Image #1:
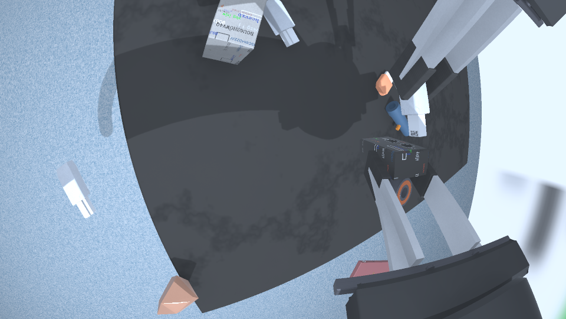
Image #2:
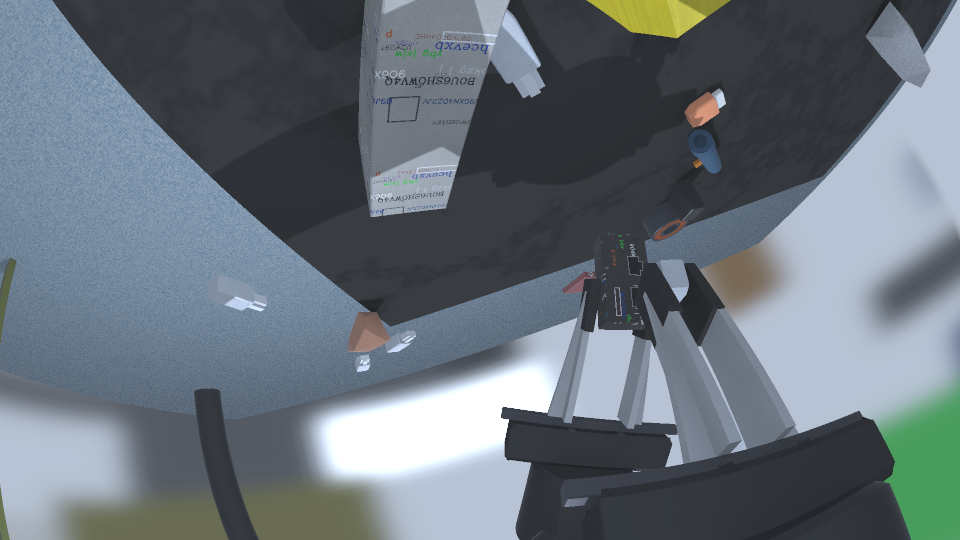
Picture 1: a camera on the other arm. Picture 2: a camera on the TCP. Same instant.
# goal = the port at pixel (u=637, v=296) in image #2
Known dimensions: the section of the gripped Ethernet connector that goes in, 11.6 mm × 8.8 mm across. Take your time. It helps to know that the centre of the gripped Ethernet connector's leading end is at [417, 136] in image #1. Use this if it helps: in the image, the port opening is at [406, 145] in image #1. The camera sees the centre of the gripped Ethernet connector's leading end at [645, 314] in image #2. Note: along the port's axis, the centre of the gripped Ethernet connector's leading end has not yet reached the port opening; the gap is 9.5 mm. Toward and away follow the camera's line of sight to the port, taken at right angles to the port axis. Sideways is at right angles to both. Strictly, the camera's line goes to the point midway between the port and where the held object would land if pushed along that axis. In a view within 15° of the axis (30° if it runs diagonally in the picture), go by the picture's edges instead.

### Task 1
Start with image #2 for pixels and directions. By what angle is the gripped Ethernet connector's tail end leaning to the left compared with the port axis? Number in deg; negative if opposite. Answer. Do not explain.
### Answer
+3.2

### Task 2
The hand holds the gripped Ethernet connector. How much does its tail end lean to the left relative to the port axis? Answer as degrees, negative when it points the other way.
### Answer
+3.2

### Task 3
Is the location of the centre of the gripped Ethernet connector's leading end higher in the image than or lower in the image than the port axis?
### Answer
lower

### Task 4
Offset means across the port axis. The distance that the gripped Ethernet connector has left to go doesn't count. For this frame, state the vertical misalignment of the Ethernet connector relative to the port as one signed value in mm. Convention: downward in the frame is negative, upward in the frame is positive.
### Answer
-14.0 mm

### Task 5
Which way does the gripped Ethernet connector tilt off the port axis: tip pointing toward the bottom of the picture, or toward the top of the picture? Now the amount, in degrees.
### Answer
6.0 deg down
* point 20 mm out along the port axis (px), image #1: [406, 119]
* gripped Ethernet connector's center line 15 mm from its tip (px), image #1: [415, 114]
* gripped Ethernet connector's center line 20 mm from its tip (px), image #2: [656, 299]
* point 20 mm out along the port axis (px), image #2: [649, 284]
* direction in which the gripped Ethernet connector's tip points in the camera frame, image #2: [0.10, 0.48, 0.87]
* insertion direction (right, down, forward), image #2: [0.04, 0.38, 0.92]
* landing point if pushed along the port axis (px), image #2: [639, 319]
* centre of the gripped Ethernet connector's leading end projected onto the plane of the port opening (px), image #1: [417, 149]
